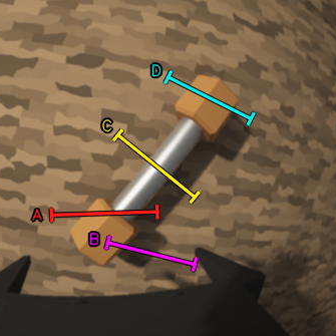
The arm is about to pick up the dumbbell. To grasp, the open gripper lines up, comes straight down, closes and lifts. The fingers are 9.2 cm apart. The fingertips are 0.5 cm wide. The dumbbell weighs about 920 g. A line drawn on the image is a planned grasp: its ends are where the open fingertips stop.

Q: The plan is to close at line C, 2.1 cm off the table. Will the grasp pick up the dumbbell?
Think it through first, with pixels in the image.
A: Open fingertips: [117, 135] and [194, 197]
Way in: clear.
The fingers overlap it by 1.2 cm from their tips.
Width at the pads: 2.3 cm
Once gripped, the pads press on it head-on.
Weight: about 920 g
Center of mass: [158, 169], 0.2 cm horizontally from the middle of where it's gripped
The pads can hold that.
Answer: Yes.
